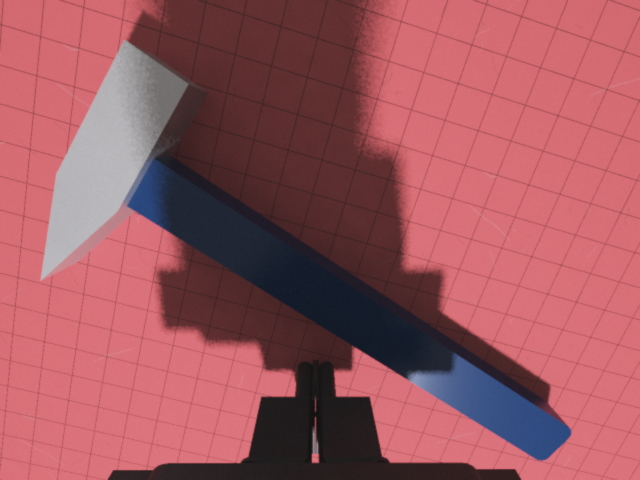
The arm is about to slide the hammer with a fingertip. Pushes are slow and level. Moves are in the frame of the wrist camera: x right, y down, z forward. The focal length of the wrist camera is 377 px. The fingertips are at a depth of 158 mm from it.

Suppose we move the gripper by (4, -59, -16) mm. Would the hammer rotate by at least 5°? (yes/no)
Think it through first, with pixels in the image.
The push goes from (315, 384) to (325, 243).
In the image, it goes mostly up.
The center of mass is at (159, 180). Projected to the push's height, it's at (166, 178).
The push's line passes right of the center of mass.
Pushing up, right of the center of mass, turns it counterclockwise.
Answer: yes
